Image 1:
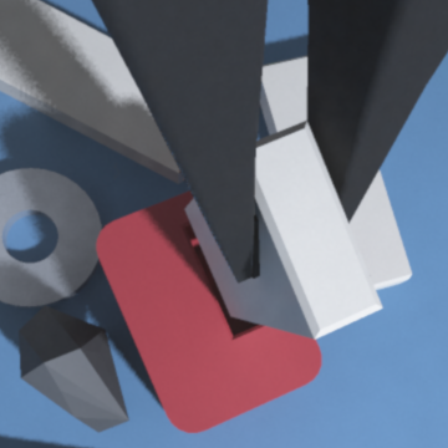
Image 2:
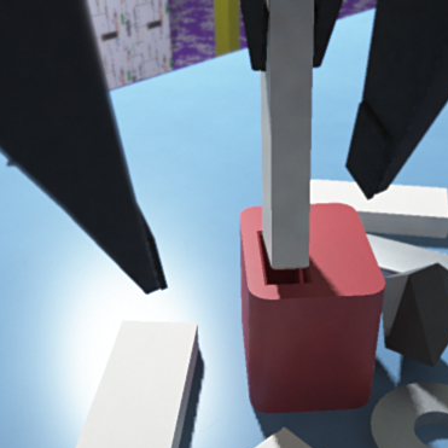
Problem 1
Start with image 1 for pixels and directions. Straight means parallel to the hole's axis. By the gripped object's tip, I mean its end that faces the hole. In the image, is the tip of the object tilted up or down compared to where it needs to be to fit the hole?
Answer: up
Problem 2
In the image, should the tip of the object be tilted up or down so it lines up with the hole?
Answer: down
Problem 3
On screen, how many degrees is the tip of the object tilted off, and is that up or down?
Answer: 9°, up
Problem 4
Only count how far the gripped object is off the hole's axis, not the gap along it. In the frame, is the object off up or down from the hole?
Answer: up
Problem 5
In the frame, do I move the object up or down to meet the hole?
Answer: down
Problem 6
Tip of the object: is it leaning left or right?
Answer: Left.
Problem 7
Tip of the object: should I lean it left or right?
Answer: Right.
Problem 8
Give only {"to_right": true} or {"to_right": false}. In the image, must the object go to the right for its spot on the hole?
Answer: {"to_right": true}
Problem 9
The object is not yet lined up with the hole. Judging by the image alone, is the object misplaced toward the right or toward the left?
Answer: Toward the left
